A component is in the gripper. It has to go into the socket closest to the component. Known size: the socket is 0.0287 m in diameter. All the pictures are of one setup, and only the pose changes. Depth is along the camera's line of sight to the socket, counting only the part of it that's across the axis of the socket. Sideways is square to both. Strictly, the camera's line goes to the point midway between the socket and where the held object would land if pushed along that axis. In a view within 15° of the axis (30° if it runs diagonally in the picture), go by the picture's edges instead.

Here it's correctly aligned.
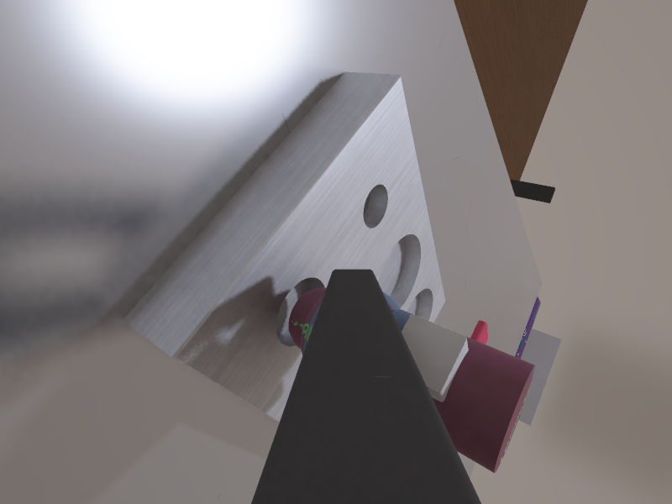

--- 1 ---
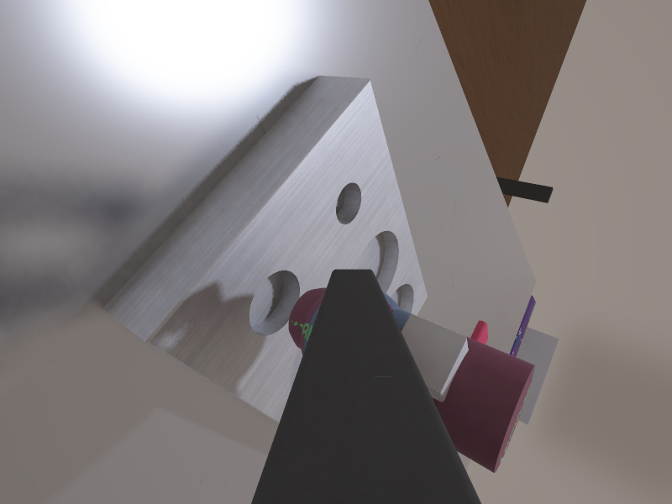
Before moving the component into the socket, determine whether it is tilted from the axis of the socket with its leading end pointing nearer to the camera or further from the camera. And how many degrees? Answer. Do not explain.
0°

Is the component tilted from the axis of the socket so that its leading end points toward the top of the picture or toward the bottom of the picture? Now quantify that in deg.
0°

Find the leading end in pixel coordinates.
(307, 314)

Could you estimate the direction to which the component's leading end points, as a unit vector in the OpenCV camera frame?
[-0.79, -0.29, 0.54]
